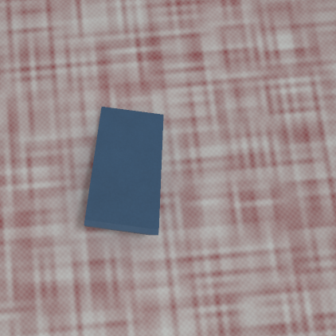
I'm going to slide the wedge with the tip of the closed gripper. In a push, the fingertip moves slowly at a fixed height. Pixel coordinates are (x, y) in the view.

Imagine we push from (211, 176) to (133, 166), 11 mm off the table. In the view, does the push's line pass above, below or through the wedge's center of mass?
Above it

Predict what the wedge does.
It slides, and turns counterclockwise by about 40° (seen from above).
